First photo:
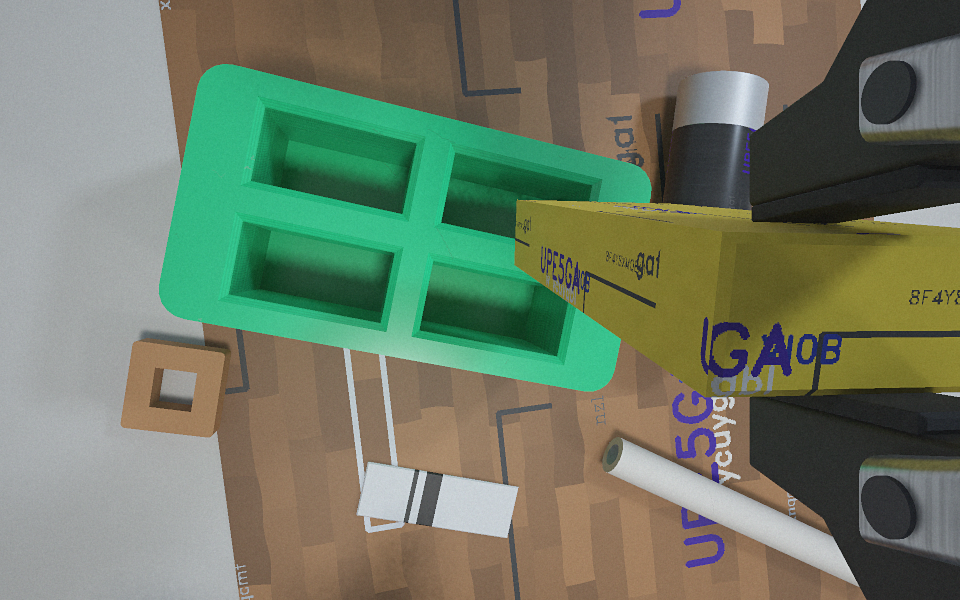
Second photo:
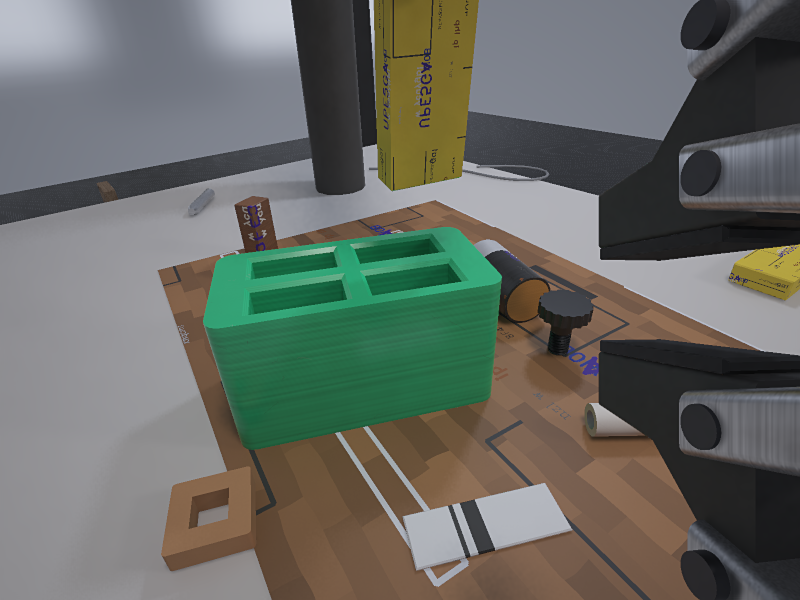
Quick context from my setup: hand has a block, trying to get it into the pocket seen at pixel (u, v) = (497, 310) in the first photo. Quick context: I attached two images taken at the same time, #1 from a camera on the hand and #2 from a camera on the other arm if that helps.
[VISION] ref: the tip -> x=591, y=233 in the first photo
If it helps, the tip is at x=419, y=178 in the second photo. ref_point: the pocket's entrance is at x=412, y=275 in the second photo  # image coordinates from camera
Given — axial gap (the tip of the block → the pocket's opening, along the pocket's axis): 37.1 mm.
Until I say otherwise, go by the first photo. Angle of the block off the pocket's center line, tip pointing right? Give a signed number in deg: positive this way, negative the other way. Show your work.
Tip at x=591, y=233
50 mm back along its center line: x=696, y=261
If it were straight, that would be at x=704, y=214
The difference has a component of 6.1 px left
At about 6.25 px/mm, that's 6.1 / 6.25 = 1.0 mm
Its tail end leans asin(1.0 / 50) = 1° that way, so its tip points right
=> +1

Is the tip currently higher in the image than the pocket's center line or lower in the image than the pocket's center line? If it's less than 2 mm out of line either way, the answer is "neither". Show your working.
Tip at x=591, y=233, pocket at x=497, y=310
Gap along the axis ≈ 37.1 mm
Pushed straight in, it lands at x=548, y=240
Its miss has a component of 69.1 px toward the top of the picture
Scale that way ≈ 3.5 px/mm
Offset = 69.1 / 3.5 = 19.7 mm
=> Higher

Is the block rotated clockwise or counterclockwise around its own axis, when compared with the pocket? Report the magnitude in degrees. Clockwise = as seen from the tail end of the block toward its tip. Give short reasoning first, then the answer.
Across its tip, its midline runs from x=589, y=261 to x=593, y=205
Matched to the pocket, that would run from x=584, y=260 to x=598, y=206
So it's rolled about 11° counterclockwise
=> Counterclockwise, 11 degrees

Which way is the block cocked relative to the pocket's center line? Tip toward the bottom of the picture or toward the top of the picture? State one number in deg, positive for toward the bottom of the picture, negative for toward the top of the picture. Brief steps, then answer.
Tip at x=591, y=233
50 mm back along its center line: x=696, y=261
If it were straight, that would be at x=704, y=214
The difference has a component of 46.7 px toward the bottom of the picture
At about 6.74 px/mm, that's 46.7 / 6.74 = 6.9 mm
Its tail end leans asin(6.9 / 50) = 8° that way, so its tip points toward the top of the picture
=> -8

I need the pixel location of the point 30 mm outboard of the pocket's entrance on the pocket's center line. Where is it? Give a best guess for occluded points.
x=521, y=318

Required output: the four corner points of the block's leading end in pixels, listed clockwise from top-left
x=519, y=203, x=664, y=207, x=659, y=262, x=517, y=260

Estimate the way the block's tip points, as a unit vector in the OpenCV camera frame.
[-0.14, -0.19, 0.97]

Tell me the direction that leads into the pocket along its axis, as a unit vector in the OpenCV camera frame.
[-0.16, -0.05, 0.99]

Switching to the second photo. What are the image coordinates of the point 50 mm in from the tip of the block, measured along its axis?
x=424, y=57

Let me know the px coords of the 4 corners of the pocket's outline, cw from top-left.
x=364, y=272, x=448, y=259, x=463, y=279, x=372, y=293

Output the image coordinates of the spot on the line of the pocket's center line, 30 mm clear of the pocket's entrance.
x=411, y=213

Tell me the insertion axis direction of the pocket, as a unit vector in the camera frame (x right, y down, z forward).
[0.04, 0.85, 0.52]

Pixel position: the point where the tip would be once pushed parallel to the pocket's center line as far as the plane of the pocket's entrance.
x=420, y=252

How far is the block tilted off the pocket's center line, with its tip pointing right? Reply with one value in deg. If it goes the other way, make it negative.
-3

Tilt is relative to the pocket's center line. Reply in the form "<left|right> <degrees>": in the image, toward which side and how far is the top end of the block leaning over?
right 3

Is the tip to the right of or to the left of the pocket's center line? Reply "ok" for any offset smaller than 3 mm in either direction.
Right

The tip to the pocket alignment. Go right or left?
Left
